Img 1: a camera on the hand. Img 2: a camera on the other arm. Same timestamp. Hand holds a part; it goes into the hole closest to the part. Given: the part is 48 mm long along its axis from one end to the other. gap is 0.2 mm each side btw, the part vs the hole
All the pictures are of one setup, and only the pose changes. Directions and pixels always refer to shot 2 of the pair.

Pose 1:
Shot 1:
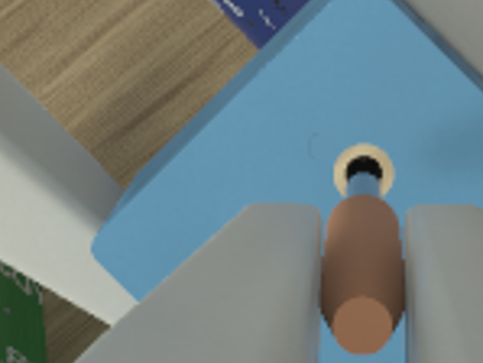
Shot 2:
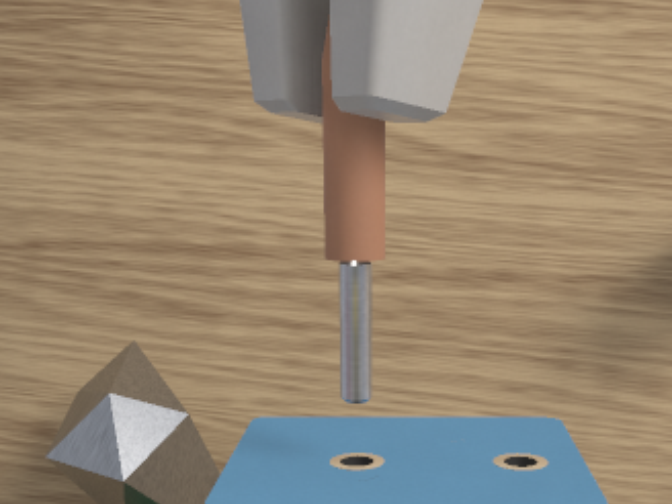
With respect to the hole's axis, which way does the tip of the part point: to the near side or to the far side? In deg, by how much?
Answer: 0°

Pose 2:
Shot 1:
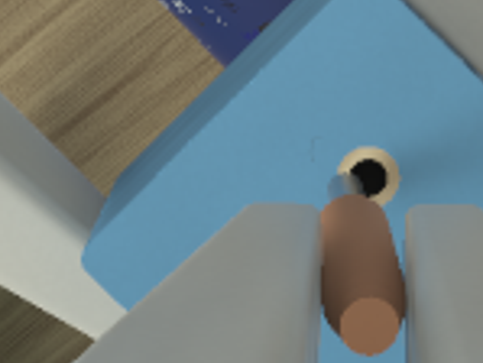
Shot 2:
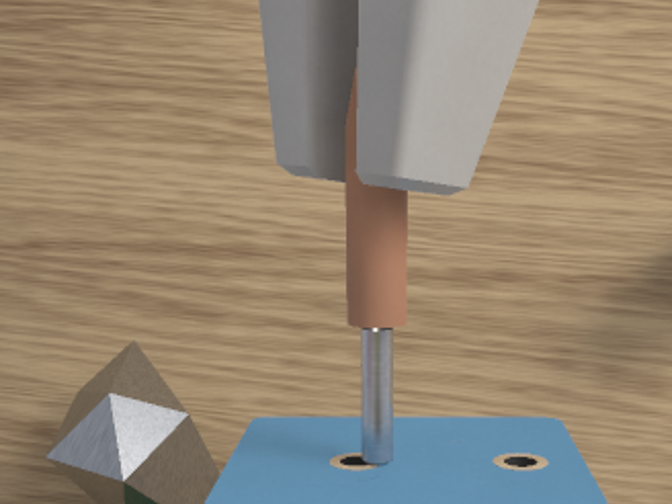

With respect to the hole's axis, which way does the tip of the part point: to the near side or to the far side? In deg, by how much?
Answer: 0°

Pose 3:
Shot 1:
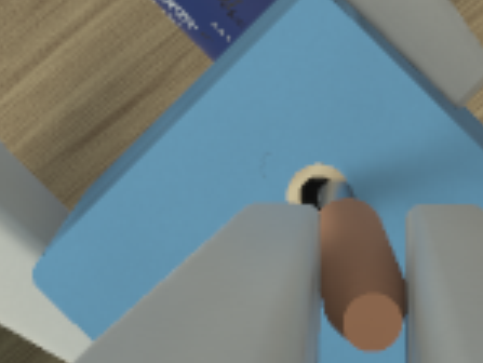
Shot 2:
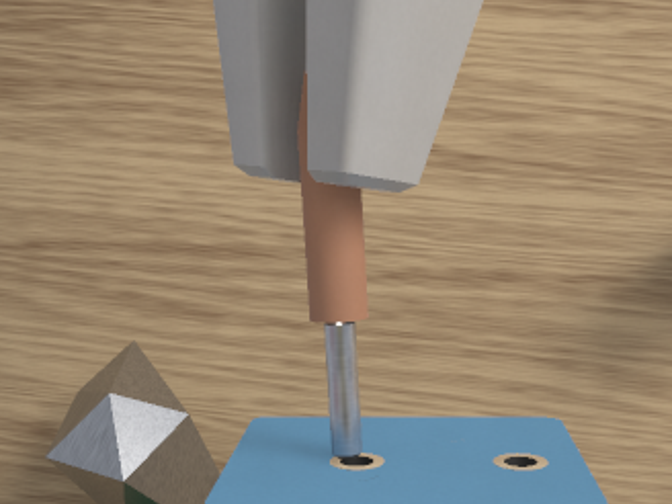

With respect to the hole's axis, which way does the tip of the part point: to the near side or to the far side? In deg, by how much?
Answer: Near side, 2°

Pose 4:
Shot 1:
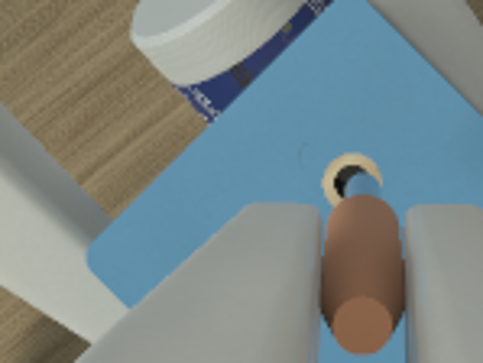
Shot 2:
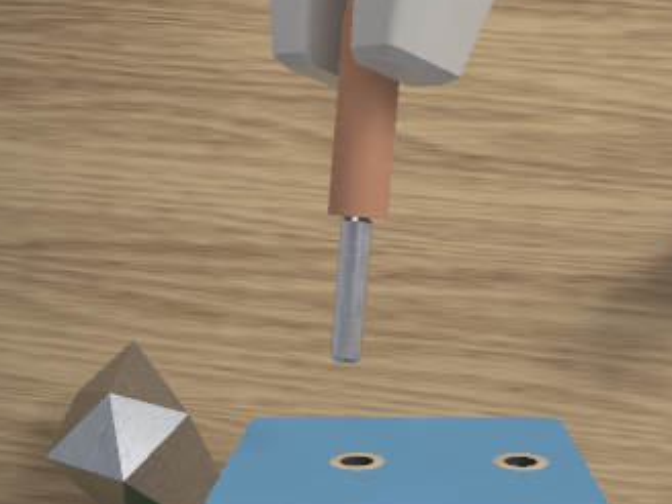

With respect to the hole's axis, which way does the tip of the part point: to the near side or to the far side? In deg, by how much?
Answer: Near side, 4°

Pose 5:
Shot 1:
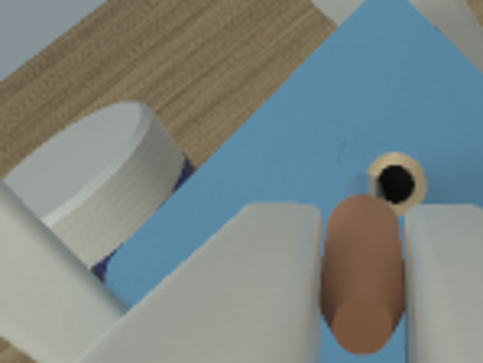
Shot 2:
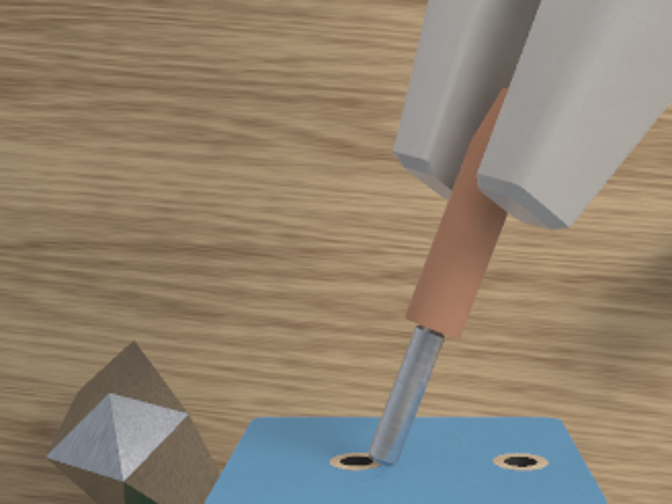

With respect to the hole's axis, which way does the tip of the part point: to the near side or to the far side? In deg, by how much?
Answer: Near side, 6°
